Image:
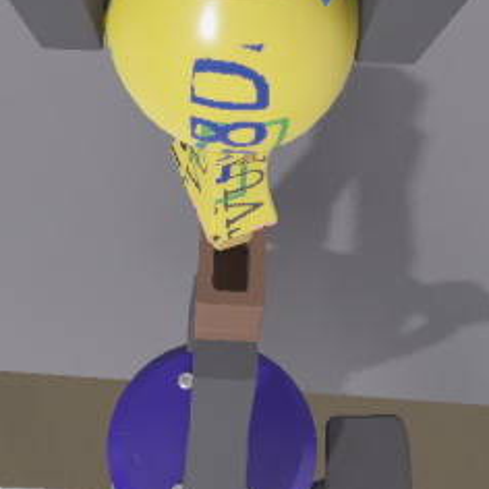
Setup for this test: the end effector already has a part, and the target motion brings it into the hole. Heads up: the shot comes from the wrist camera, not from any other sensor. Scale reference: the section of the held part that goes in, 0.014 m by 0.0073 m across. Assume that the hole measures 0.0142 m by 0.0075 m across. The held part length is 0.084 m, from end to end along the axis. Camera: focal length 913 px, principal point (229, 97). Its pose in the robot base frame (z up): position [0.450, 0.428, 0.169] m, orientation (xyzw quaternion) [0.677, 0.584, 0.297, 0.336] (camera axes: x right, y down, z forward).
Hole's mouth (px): (232, 258)
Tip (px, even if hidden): (221, 215)
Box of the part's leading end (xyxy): [191, 180, 252, 251]
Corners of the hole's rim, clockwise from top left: (215, 226), (251, 228), (249, 291), (212, 289)
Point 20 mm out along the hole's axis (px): (237, 209)
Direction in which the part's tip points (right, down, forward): [-0.03, 0.60, 0.80]
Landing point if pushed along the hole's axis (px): (217, 270)
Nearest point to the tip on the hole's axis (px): (238, 202)
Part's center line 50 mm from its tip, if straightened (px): (235, 36)
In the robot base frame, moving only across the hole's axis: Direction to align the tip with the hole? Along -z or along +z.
-z
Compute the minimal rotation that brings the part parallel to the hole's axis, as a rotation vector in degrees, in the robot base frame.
[0, 0, -1]
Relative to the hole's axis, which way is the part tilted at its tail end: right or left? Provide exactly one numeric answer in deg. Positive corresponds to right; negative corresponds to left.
-1
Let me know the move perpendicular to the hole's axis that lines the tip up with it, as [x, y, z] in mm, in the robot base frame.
[0.6, 3.0, -2.8]
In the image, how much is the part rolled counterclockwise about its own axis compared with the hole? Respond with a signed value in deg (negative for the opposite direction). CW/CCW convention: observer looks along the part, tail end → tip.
+23
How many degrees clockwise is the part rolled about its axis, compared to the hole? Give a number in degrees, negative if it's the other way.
-23
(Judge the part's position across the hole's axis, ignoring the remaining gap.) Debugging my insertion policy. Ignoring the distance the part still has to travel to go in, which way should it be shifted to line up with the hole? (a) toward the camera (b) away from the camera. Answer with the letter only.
b
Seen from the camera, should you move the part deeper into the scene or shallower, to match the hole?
Deeper
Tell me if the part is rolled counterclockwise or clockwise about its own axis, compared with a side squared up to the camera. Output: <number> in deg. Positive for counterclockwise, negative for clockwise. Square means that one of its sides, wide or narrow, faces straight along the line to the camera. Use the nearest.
+23
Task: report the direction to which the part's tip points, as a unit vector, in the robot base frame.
[0.99, -0.17, 0.01]
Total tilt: 1°
